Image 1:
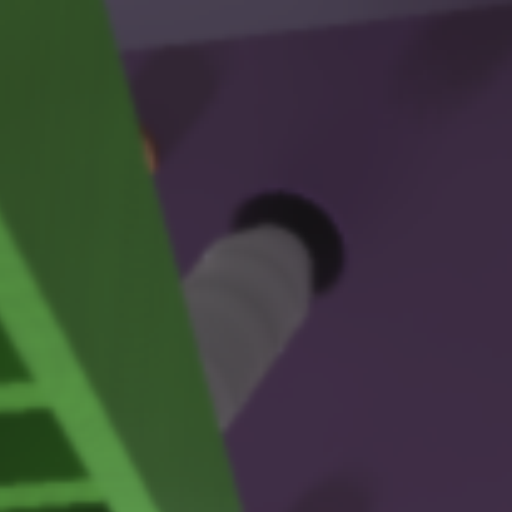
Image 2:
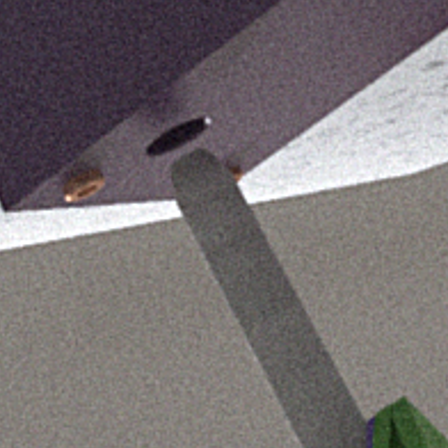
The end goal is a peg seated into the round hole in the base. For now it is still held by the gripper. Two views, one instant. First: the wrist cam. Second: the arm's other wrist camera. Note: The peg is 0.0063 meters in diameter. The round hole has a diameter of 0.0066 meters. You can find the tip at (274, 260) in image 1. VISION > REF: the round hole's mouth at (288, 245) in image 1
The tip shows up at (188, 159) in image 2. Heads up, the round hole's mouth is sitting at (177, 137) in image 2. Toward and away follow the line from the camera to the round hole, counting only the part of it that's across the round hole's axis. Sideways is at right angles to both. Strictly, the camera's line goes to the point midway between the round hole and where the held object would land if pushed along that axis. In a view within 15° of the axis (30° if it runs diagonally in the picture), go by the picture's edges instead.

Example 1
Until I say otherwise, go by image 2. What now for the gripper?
It's lined up and straight, so guide it straight in.
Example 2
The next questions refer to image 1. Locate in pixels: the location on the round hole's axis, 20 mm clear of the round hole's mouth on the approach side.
(177, 393)
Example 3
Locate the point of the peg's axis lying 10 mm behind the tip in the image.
(220, 332)
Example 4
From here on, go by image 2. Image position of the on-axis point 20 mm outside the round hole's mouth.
(272, 315)
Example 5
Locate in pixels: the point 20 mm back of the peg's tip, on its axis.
(283, 339)
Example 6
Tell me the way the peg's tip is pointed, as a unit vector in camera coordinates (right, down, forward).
[-0.50, -0.81, 0.32]
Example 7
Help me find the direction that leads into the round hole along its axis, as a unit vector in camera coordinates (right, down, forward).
[-0.50, -0.80, 0.32]
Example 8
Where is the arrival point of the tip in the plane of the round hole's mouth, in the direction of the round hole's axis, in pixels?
(176, 137)
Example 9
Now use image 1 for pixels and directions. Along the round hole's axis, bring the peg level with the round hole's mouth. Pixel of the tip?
(287, 243)
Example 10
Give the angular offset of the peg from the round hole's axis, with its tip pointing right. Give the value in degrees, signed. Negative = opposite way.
0
